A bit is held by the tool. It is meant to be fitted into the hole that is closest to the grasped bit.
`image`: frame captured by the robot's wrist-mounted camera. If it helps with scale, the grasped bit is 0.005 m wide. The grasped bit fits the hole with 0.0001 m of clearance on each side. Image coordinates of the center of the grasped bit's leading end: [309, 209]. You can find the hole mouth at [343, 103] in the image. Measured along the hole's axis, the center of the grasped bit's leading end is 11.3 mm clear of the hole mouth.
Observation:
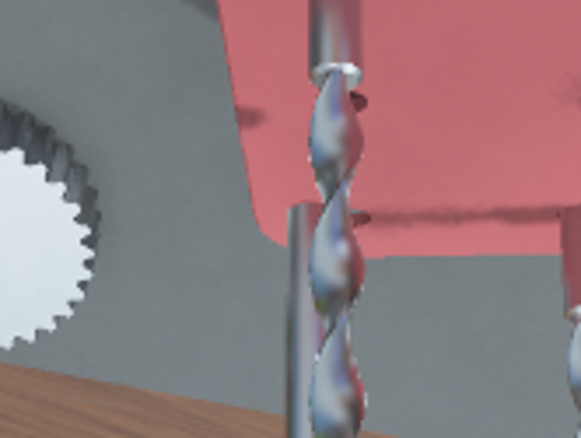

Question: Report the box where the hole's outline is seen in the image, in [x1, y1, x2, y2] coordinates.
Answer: [319, 90, 367, 115]

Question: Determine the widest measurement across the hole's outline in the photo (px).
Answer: 48

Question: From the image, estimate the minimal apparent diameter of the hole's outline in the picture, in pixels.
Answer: 24

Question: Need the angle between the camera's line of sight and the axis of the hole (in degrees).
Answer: 60

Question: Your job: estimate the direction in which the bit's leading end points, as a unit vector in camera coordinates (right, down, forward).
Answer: [0.00, -0.95, 0.31]

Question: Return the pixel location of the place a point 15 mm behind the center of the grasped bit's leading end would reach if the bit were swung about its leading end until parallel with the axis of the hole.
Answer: [309, 337]

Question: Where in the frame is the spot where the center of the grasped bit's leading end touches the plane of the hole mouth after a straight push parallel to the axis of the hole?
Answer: [309, 116]

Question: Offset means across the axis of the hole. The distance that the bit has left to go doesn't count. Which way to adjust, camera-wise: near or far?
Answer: Near.

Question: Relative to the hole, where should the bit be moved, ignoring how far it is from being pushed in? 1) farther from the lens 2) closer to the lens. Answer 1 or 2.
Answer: 2
